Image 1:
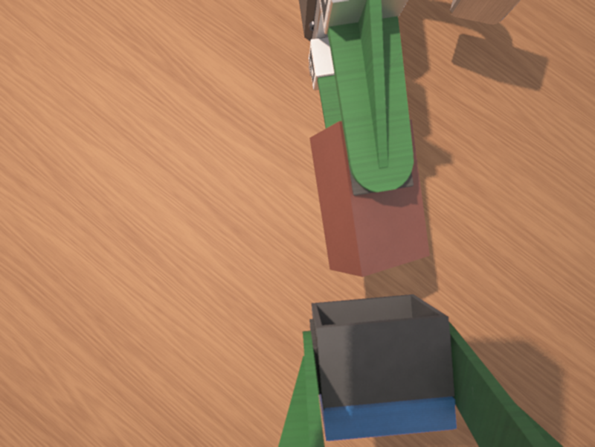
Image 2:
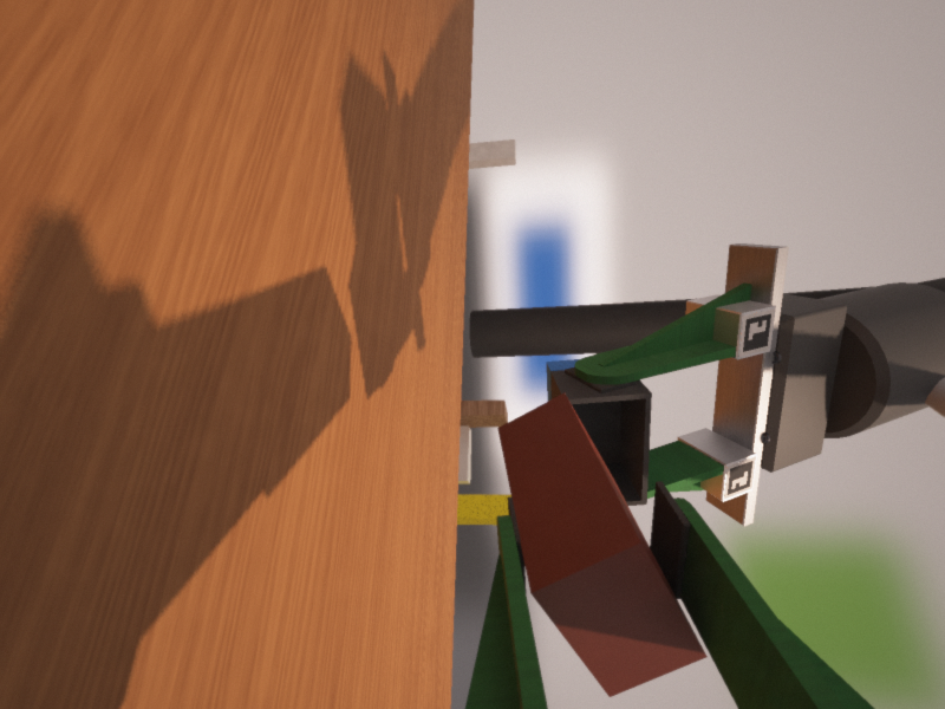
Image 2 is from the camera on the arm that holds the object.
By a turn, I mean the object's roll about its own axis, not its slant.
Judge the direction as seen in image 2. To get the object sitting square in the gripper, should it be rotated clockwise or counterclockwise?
clockwise
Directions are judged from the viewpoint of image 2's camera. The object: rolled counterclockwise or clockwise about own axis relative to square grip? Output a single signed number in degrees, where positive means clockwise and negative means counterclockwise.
-26
